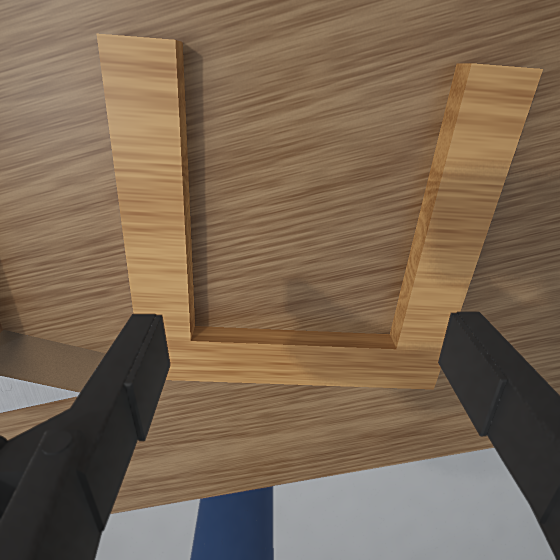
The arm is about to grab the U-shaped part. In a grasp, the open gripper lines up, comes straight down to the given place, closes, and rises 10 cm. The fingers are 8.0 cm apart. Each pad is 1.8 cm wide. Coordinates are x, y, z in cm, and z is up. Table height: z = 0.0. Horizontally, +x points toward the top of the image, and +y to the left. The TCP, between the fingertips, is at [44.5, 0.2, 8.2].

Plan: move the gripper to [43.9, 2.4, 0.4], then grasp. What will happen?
A finger hits the U-shaped part on the way in.

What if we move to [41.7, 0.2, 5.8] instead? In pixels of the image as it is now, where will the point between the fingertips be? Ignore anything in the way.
[298, 360]

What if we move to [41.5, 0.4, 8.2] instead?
[298, 413]
